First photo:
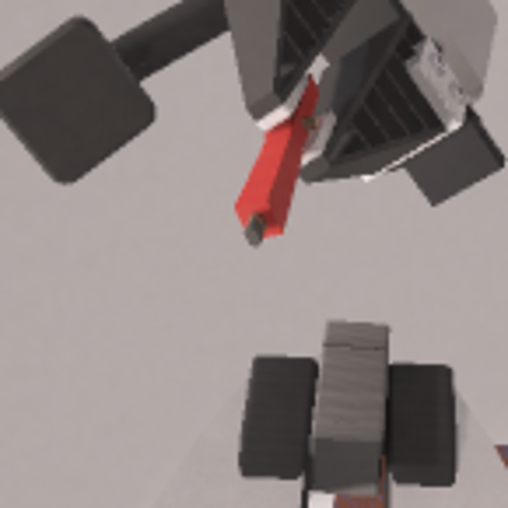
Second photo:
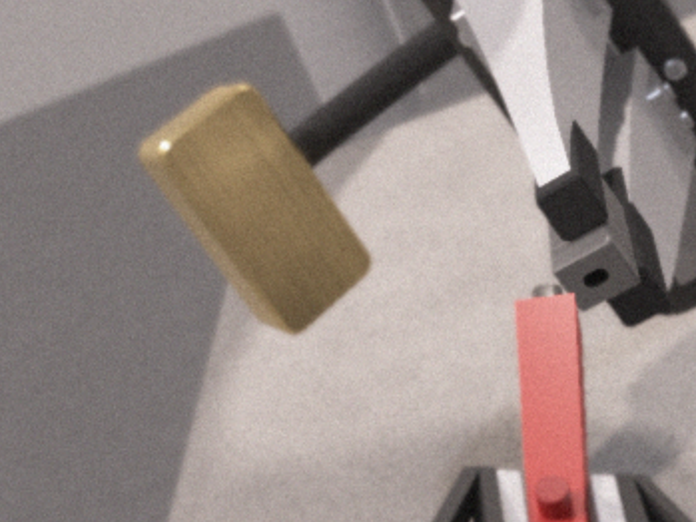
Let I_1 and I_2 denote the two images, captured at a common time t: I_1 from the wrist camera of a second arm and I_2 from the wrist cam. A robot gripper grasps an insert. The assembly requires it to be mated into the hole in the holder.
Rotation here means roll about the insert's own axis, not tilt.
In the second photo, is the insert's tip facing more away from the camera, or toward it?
away
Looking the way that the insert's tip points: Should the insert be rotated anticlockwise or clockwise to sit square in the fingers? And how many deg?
clockwise, 17°
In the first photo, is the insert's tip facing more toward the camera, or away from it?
toward
